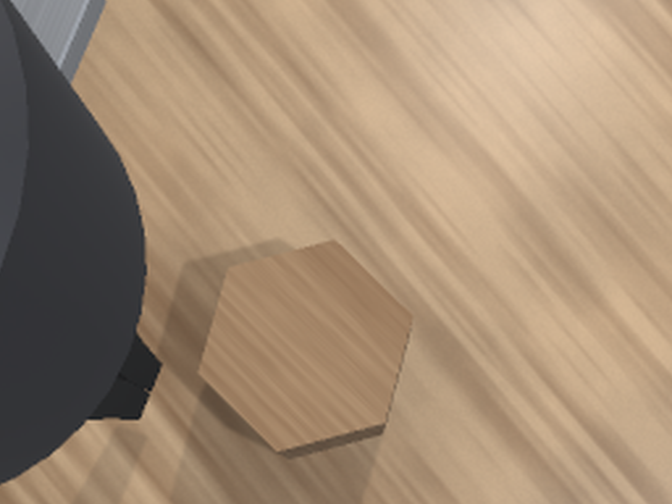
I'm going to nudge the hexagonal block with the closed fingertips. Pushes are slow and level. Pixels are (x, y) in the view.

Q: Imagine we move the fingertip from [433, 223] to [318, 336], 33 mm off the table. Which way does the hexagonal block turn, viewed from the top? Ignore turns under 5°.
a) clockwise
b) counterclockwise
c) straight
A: c
